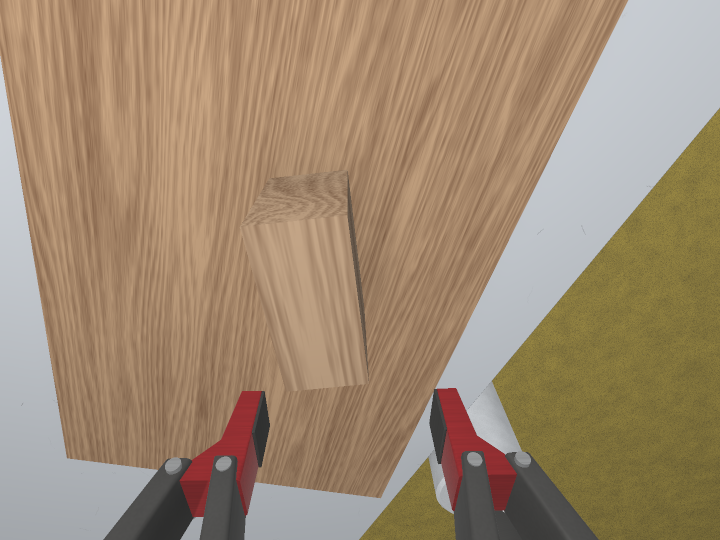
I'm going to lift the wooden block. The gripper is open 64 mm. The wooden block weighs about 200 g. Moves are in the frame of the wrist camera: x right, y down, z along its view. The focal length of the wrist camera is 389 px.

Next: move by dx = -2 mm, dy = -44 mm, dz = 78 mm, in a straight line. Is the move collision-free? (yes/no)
no

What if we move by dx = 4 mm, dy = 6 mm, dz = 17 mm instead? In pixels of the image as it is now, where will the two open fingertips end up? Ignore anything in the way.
(286, 407) and (433, 405)

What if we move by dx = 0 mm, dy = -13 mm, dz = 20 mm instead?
(278, 364) and (423, 362)

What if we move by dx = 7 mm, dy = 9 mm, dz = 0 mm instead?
(286, 430) and (450, 428)

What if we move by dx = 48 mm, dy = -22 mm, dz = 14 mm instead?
(389, 345) and (538, 343)
